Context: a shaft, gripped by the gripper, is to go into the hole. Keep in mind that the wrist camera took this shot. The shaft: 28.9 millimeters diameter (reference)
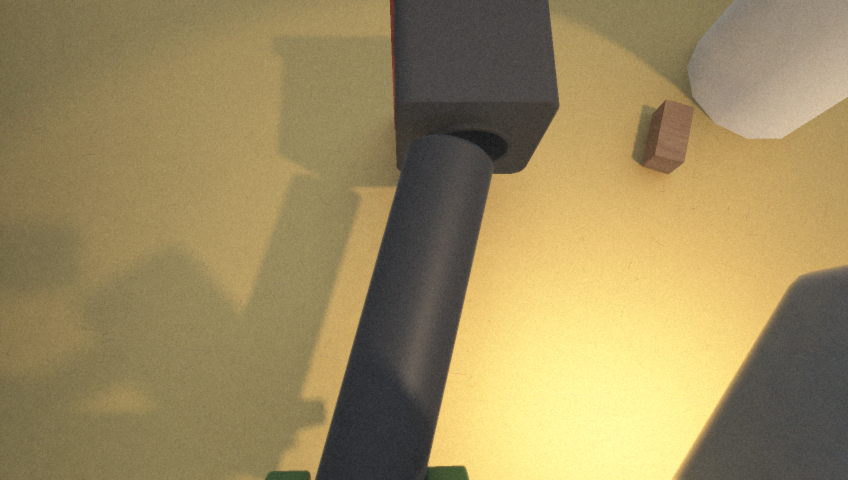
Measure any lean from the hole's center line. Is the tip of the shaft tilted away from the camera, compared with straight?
Yes
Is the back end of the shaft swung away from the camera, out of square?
No
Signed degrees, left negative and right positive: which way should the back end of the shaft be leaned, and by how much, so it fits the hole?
+15°
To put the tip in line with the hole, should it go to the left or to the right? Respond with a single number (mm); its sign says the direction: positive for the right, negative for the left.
+5.0
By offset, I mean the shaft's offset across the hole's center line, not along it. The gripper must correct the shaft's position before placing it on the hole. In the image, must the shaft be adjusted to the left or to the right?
To the right
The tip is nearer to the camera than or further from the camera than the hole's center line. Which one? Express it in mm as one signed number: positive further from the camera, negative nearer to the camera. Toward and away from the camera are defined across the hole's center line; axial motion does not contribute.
-17.8
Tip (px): x=451, y=154
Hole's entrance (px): x=465, y=150
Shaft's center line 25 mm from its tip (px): x=433, y=224
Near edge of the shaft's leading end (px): x=450, y=135
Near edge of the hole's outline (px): x=465, y=130
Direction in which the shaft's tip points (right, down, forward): [0.24, -0.93, 0.29]
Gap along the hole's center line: 9.8 mm
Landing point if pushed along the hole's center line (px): x=450, y=127
